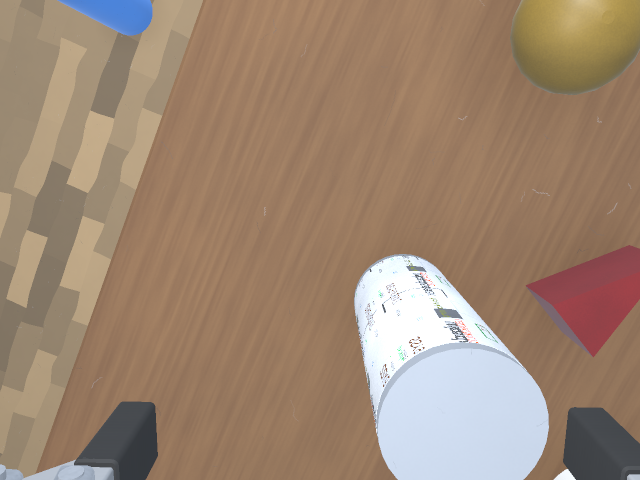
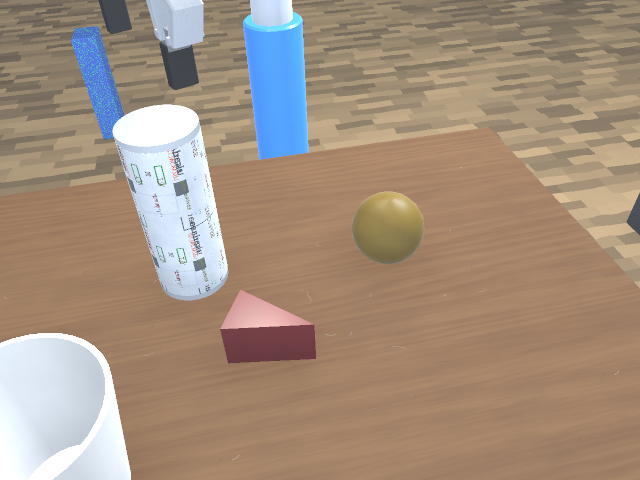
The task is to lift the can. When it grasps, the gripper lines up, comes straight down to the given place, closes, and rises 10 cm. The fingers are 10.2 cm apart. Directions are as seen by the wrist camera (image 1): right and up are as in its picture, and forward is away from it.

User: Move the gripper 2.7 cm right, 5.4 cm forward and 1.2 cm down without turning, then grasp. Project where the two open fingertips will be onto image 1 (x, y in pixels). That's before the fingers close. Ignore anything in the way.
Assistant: [279, 410] and [569, 414]

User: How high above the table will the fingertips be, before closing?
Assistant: 11.3 cm

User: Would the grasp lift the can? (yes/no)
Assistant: yes

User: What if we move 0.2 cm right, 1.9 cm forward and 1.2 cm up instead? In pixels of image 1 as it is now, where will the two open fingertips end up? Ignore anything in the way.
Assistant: [182, 366] and [539, 370]

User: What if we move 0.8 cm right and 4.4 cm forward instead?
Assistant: [221, 383] and [528, 387]
